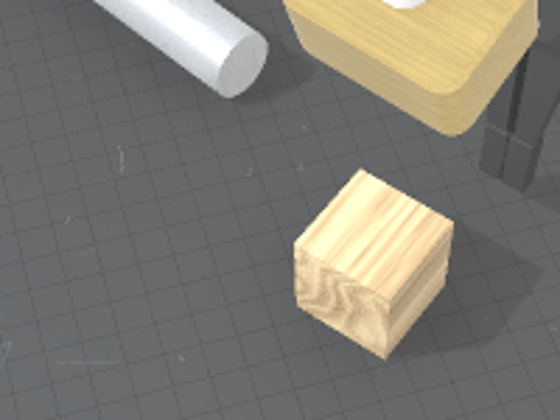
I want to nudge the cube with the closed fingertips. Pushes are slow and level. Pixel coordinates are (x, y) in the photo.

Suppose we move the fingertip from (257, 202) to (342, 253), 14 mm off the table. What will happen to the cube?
It slides along with almost no turn.
